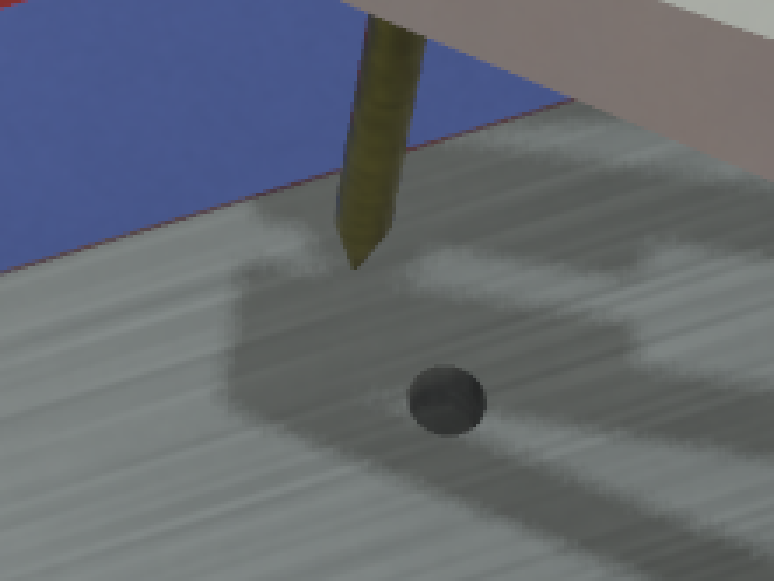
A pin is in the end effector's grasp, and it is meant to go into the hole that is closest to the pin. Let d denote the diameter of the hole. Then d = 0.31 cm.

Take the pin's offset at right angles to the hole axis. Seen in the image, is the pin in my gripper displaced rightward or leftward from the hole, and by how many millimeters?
Leftward, 4.4 mm

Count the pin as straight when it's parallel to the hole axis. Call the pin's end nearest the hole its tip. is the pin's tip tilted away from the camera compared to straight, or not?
no

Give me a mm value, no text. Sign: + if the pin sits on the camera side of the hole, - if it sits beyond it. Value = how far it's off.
1.3

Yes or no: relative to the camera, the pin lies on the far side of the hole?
No

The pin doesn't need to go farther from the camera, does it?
Yes, it does.
